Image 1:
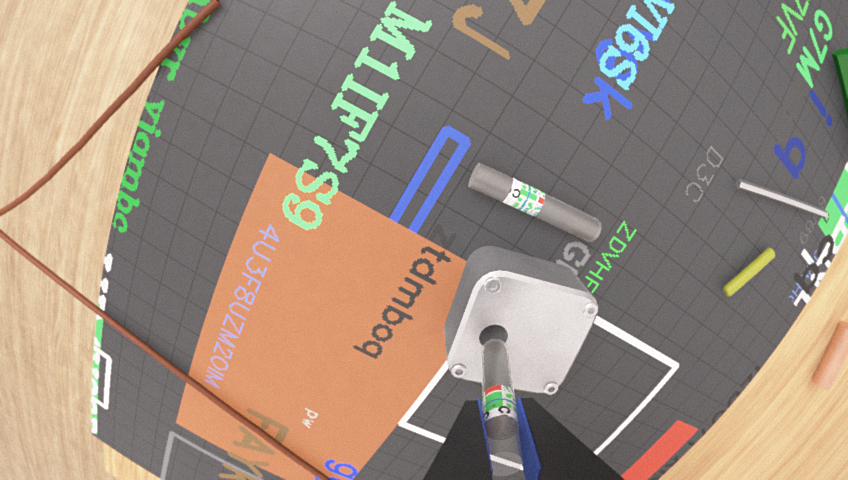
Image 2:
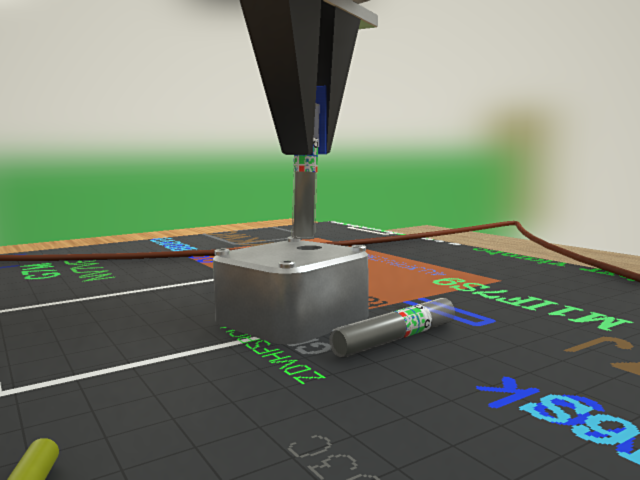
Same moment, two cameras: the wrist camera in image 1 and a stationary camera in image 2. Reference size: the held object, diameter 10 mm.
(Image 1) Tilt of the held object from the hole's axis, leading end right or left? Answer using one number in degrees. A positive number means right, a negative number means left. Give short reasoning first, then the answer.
Leading end at (494, 349)
50 mm back along its center line: (502, 448)
If it were straight, that would be at (520, 448)
The difference has a component of 17.4 px left
At about 3.74 px/mm, that's 17.4 / 3.74 = 4.7 mm
Its back end leans asin(4.7 / 50) = 5° that way, so its leading end points right
Answer: 5
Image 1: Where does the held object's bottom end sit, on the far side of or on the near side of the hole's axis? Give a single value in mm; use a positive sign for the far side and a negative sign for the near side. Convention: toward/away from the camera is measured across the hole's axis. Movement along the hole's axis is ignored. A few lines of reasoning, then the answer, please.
Image 1: leading end at (494, 349), hole at (493, 337)
Image 2: leading end at (303, 238), hole at (309, 247)
Let g be the gap along the axis, d the offset away from image 1's camera, and s the offset to the right in image 1
s ≈ -0.8 mm
In image 1 it looks 4.3 mm out along the axis: 0.55 g + 0.83 d = 4.3
In image 2 it looks 4.0 mm out along the axis: 0.98 g + 0.03 d - 0.17 s = 4.0
Solving: g = 3.9 mm, d = 2.6 mm
Answer: 2.6
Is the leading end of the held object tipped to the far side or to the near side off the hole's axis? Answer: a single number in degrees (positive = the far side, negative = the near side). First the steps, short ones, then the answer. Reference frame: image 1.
If it were straight, the held object would be seen about 35° from end-on
It's seen about 33° from end-on
Its back end leans 35 - 33 = 2° to the near side, so its leading end points to the far side
Answer: 2
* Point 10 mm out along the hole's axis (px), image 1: (497, 352)
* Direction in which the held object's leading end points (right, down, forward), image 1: [0.10, -0.31, 0.94]
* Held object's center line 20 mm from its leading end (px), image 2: (304, 190)
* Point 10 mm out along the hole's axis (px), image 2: (308, 224)
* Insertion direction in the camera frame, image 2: [0.02, 0.99, 0.16]
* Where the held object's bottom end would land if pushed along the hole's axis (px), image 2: (303, 247)
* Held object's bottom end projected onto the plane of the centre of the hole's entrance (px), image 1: (493, 343)
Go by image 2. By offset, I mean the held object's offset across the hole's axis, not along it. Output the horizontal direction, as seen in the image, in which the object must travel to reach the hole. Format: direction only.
right
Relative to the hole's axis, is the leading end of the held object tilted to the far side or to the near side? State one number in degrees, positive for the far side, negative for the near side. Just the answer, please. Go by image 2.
-5
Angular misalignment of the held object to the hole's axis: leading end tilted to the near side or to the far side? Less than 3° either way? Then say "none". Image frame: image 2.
Near side
